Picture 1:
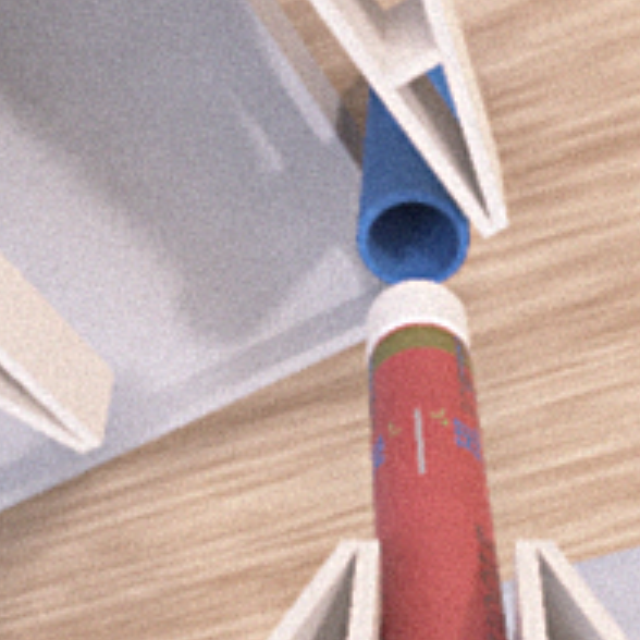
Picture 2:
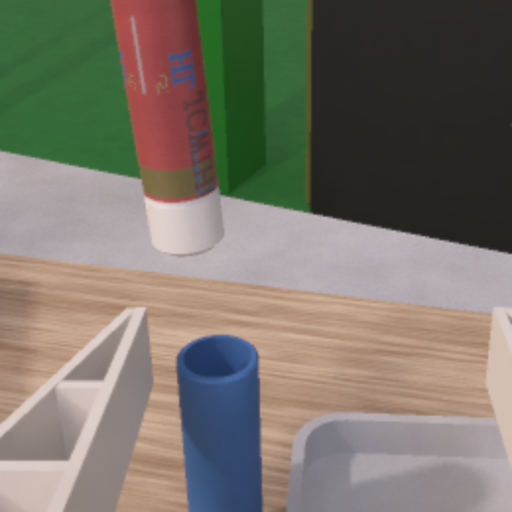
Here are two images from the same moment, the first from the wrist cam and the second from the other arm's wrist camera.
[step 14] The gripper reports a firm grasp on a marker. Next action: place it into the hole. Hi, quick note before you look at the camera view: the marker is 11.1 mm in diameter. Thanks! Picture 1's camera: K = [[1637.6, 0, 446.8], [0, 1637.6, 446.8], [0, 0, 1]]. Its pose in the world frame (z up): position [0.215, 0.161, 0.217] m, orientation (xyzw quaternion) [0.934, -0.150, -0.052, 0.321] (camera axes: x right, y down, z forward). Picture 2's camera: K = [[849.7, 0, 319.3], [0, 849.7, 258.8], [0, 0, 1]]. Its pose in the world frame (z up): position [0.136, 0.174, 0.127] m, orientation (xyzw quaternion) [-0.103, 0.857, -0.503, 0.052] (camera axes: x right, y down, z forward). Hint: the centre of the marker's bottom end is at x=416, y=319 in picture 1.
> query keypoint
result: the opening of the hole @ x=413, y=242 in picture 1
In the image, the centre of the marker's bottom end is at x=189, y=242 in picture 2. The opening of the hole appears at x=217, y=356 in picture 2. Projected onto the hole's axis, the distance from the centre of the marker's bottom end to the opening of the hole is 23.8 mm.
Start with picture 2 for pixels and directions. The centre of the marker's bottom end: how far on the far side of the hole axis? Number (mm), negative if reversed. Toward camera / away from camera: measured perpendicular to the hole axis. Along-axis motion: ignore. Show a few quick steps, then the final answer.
Picture 2: leading end at x=189, y=242, hole at x=217, y=356
Picture 1: leading end at x=416, y=319, hole at x=413, y=242
Let g be the gap along the axis, d the offset away from picture 2's camera, and s the offset to the right in picture 2
s ≈ -3.4 mm
In picture 2 it looks 17.7 mm out along the axis: 0.81 g + 0.58 d + 0.01 s = 17.7
In picture 1 it looks 0.6 mm across the axis (right is positive): 0.67 d - 0.74 s = 0.6
Solving: g = 23.9 mm, d = -2.9 mm
So: -2.9
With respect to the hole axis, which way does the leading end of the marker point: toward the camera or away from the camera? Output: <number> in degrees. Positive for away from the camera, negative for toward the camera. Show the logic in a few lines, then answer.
If it were straight, the marker would be seen about 62° from end-on
It's seen about 63° from end-on
Its back end leans 63 - 62 = 1° away from the camera, so its leading end points toward the camera
So: -1
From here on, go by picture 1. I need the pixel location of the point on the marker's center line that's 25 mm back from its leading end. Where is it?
x=427, y=452
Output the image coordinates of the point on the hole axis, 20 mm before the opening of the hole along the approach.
x=410, y=332
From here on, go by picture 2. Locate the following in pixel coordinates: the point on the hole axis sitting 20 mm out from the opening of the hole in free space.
x=211, y=254
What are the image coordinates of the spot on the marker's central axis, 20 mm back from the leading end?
x=171, y=118
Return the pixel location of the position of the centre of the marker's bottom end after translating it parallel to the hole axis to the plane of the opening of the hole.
x=197, y=368
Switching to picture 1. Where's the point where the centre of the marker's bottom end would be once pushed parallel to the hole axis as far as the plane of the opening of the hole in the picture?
x=419, y=211
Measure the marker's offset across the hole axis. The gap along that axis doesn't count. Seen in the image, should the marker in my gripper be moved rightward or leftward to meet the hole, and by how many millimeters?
Leftward, 0.6 mm
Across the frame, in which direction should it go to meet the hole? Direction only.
left
